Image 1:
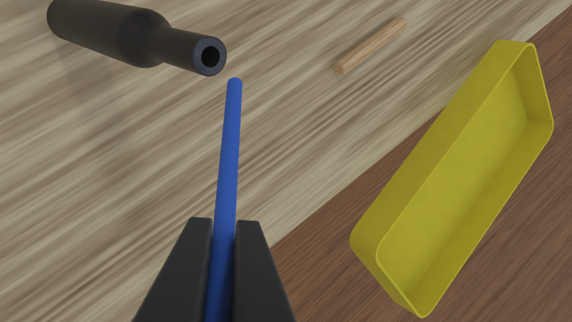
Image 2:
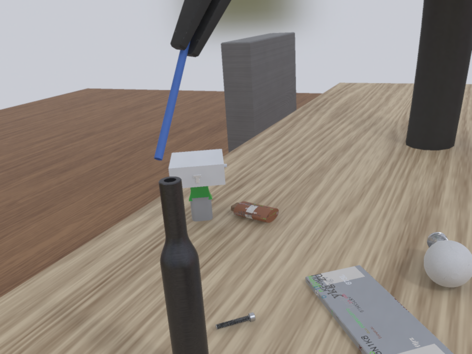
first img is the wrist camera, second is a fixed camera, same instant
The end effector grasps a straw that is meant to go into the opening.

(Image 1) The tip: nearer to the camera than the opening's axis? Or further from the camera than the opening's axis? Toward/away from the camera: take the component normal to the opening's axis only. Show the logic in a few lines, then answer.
Image 1: tip at (234, 84), opening at (210, 56)
Image 2: tip at (158, 159), opening at (169, 180)
Let g be the gap along the axis, d the offset away from image 1's camera, and s the offset downward in image 1
s ≈ 5.5 mm
In image 1 it looks 8.5 mm out along the axis: 0.52 g + 0.85 d - 0.03 s = 8.5
In image 2 it looks 11.5 mm out along the axis: 0.94 g - 0.07 d + 0.33 s = 11.5
Solving: g = 10.6 mm, d = 3.7 mm
So: further

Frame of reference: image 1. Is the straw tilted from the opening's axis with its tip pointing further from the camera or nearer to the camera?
further

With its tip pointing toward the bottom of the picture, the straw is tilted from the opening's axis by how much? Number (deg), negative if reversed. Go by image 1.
-27
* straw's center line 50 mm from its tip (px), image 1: (226, 198)
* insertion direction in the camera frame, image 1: [-0.61, -0.28, 0.74]
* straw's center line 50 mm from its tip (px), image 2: (178, 73)
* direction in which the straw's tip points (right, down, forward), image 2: [-0.18, 0.95, -0.27]
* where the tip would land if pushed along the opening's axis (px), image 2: (160, 178)
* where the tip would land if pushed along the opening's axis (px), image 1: (215, 77)

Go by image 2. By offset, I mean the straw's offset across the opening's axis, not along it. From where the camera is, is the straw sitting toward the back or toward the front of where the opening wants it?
back

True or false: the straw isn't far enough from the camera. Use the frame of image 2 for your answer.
False
